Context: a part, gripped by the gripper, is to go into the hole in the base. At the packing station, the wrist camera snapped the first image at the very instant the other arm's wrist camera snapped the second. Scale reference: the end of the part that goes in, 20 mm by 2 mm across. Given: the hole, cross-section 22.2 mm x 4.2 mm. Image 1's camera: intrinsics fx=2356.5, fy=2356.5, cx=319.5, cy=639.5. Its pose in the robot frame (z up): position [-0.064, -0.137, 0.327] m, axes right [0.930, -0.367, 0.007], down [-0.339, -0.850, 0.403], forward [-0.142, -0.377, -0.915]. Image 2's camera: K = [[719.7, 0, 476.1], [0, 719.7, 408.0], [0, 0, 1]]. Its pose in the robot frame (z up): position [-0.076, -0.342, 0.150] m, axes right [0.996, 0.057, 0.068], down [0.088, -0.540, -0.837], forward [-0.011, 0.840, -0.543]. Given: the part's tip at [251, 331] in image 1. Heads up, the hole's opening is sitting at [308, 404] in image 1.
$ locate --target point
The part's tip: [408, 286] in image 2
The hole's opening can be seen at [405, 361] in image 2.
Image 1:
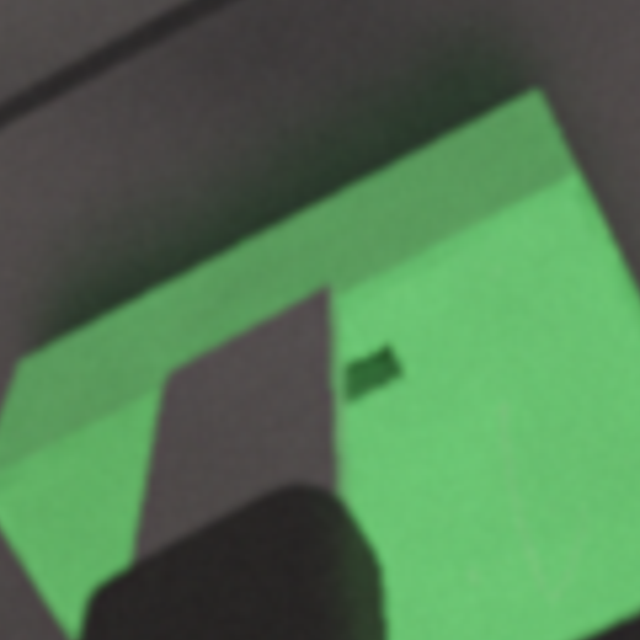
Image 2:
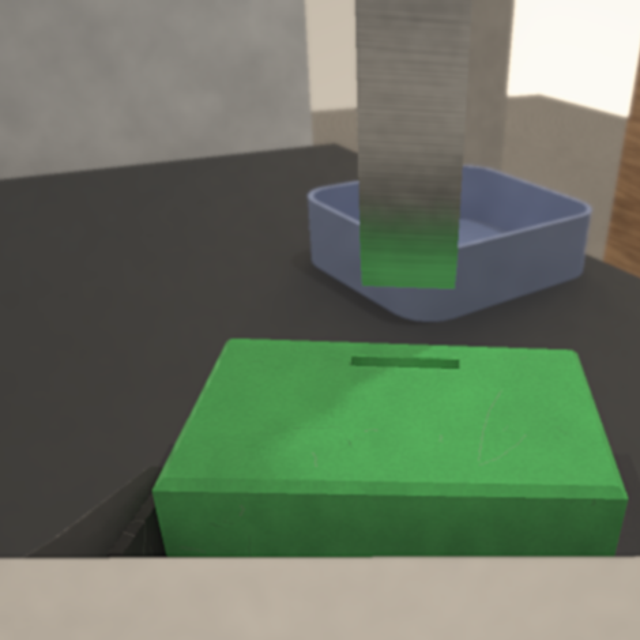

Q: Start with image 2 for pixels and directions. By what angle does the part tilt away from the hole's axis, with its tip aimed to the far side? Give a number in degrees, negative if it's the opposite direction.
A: 0
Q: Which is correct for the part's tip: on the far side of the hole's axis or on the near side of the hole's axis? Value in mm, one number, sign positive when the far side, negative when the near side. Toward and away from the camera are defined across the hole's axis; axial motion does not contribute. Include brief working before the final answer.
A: Image 2: tip at [408, 286], hole at [405, 361]
Image 1: tip at [251, 331], hole at [308, 404]
Let g be the gap along the axis, d the offset away from image 2's camera, and s the offset to the right in image 2
s ≈ 0.4 mm
In image 2 it looks 16.0 mm out along the axis: 0.87 g + 0.49 d = 16.0
In image 1 it looks -7.7 mm out along the axis: 0.31 g - 0.83 d - 0.46 s = -7.7
Solving: g = 11.0 mm, d = 13.2 mm
Final answer: 13.2
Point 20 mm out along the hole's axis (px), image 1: [309, 465]
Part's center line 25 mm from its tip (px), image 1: [245, 405]
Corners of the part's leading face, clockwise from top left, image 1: [168, 370], [330, 282], [334, 290], [173, 378]
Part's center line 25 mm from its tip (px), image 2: [410, 166]
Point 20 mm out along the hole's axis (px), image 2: [407, 270]
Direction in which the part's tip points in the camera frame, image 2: [-0.07, 0.84, 0.54]
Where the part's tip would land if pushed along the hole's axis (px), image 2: [407, 332]
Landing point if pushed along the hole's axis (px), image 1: [253, 302]
